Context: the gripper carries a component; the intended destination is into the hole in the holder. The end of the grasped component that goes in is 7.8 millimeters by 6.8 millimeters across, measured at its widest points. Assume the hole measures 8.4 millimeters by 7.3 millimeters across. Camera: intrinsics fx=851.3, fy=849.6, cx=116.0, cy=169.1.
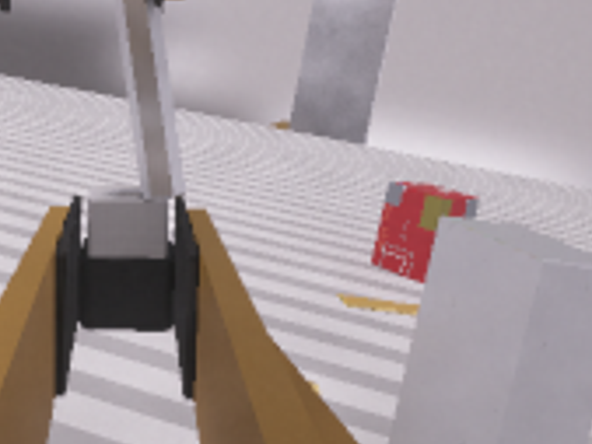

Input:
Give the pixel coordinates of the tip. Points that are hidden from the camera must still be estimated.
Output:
(164, 199)

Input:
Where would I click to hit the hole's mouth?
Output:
(128, 193)

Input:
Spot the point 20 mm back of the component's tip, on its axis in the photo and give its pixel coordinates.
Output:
(148, 86)

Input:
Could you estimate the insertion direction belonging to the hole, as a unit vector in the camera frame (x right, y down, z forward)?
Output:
[-0.02, 0.98, 0.19]

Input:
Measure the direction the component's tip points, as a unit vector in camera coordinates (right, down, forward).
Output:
[0.14, 0.99, -0.02]

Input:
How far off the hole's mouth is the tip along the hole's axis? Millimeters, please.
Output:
1.0 mm

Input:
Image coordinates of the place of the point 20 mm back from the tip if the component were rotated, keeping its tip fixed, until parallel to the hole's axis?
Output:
(167, 84)

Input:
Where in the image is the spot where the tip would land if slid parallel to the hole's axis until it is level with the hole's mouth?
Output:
(164, 204)

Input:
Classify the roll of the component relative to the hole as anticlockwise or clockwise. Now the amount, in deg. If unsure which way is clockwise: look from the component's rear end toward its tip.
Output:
Unclear from this view: probably between 18.0 degrees clockwise and 19.0 degrees anticlockwise. A closer look or another angle would help.

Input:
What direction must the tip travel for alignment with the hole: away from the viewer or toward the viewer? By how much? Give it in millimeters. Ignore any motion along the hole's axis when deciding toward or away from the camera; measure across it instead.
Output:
Hard to tell from this view: somewhere between 0.0 mm and 13.0 mm away. A closer look or another angle would help.

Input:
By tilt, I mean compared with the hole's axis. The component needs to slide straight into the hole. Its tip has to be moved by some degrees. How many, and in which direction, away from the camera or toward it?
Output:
11.9 degrees, away from the camera.
